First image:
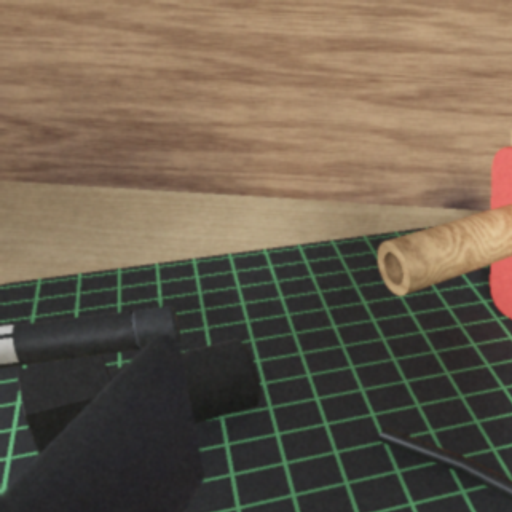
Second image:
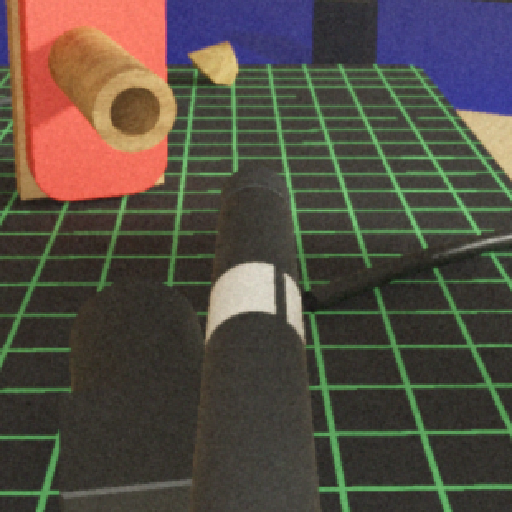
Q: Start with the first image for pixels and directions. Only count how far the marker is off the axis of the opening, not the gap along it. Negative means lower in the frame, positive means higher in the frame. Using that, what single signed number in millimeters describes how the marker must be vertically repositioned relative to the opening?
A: -5 mm
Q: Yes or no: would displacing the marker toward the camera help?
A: No
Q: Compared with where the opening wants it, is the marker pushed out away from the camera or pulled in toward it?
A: Pulled in
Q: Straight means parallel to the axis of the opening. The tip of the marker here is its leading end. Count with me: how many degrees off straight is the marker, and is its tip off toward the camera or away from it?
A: 18 degrees, toward the camera.
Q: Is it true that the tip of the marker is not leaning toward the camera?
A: No
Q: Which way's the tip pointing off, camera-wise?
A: Toward the camera.
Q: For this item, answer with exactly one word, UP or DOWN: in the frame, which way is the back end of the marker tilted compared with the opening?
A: UP
